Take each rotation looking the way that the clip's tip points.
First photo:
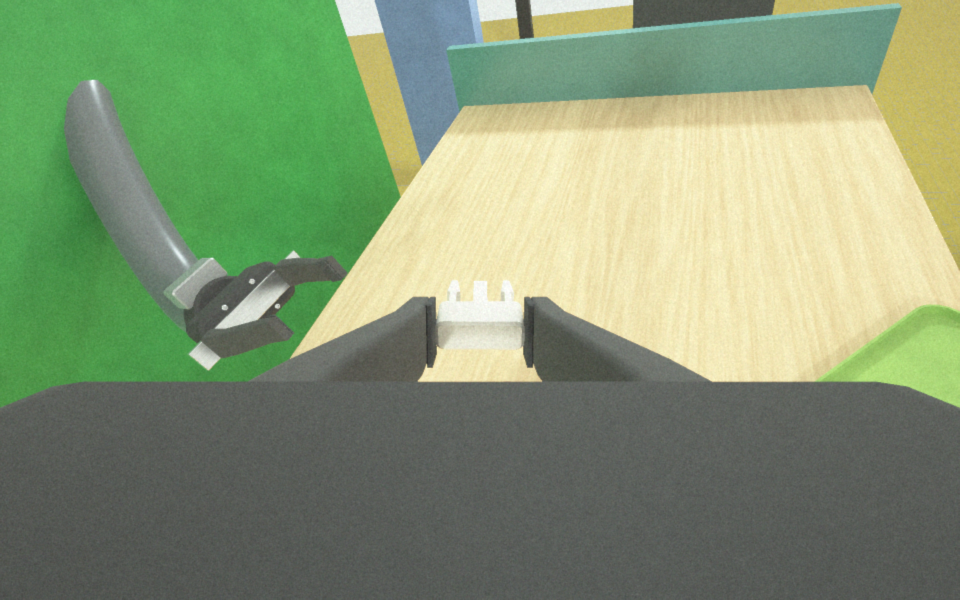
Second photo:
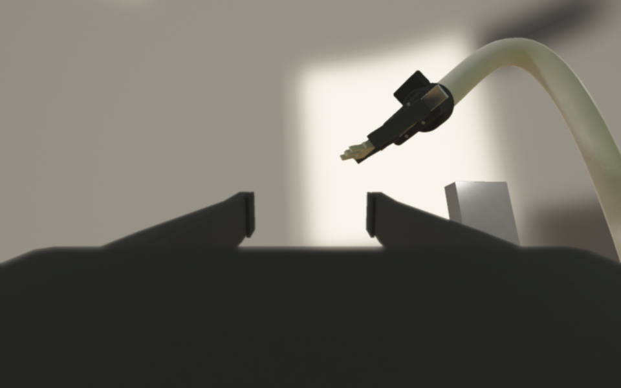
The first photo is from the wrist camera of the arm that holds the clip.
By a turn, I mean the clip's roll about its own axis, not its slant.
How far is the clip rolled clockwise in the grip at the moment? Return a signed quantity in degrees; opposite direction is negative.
0
